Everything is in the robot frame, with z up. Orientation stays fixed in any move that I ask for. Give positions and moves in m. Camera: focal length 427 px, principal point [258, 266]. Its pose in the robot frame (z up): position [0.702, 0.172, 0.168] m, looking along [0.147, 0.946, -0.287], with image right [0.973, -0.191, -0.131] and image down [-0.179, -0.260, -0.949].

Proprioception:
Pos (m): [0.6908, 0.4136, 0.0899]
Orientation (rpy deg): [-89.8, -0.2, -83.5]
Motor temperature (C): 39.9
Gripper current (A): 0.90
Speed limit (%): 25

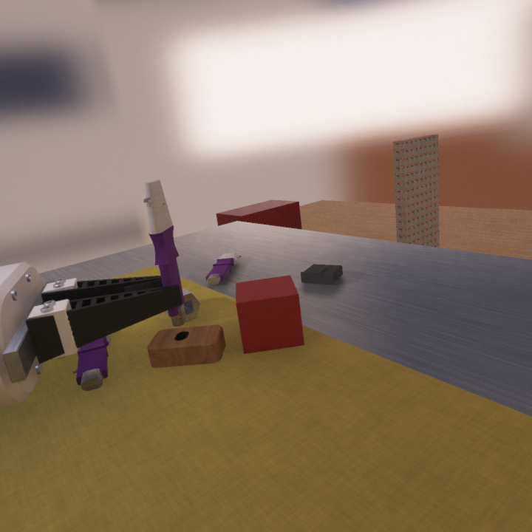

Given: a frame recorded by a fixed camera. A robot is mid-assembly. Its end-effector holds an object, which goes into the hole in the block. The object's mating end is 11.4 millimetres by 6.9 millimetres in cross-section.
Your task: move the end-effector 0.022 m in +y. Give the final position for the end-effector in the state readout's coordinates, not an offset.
[0.6908, 0.4356, 0.0899]
